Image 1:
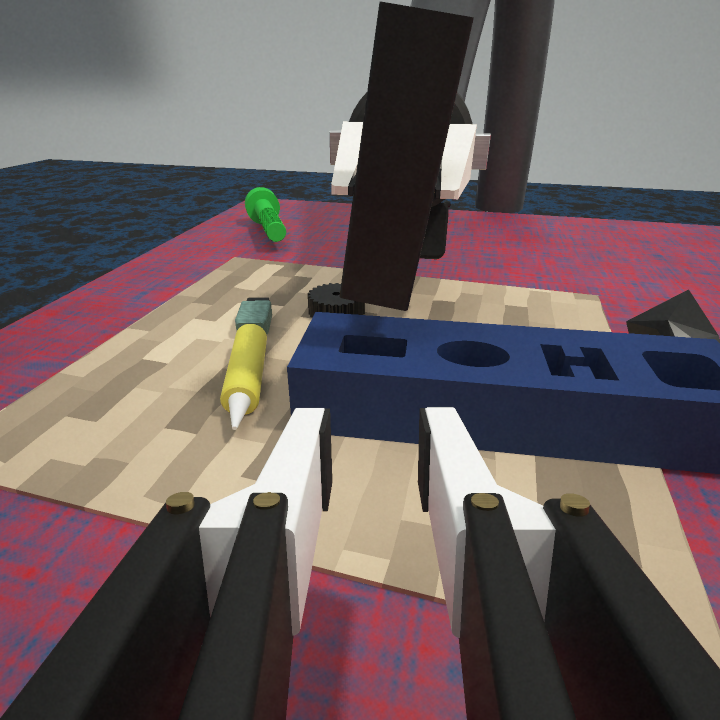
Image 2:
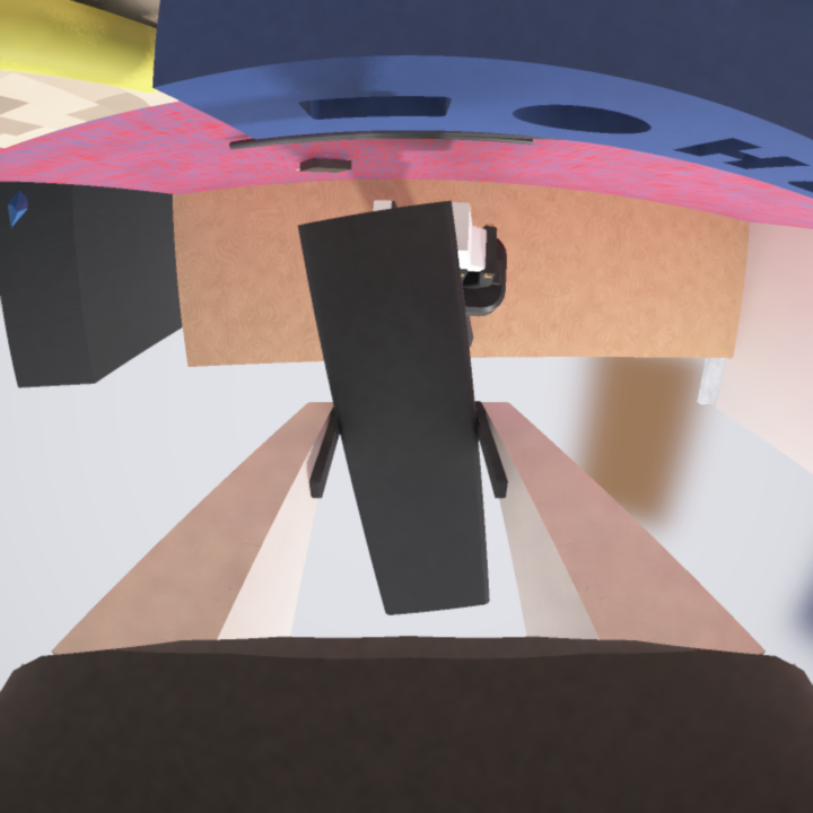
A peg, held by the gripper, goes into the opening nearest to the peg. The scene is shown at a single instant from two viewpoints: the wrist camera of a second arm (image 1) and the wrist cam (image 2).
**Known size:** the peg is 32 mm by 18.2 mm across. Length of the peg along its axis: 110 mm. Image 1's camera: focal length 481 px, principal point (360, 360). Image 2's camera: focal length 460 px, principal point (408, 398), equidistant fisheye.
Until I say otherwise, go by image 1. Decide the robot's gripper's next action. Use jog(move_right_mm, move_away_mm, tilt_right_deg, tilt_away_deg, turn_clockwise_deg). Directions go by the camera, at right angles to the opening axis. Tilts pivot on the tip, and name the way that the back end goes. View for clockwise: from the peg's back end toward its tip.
jog(-0.3, -3.1, -8, 2, 0)
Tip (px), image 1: (375, 296)
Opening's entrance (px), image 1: (373, 345)
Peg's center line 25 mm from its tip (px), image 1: (384, 245)
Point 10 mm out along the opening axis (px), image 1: (374, 327)
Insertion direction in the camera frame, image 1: [-0.01, 0.86, 0.52]
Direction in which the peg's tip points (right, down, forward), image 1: [-0.15, 0.83, 0.54]
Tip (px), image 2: (375, 211)
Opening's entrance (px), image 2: (376, 107)
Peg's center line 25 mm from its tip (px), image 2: (393, 320)
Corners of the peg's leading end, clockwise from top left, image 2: (295, 225), (452, 200), (445, 203), (313, 224)
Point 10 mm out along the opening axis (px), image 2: (376, 148)
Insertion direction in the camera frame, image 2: [0.00, -0.93, -0.36]
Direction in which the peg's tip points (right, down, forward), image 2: [-0.14, -0.92, -0.37]
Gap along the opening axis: 25 mm
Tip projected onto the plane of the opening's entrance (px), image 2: (375, 104)
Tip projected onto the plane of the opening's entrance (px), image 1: (374, 342)
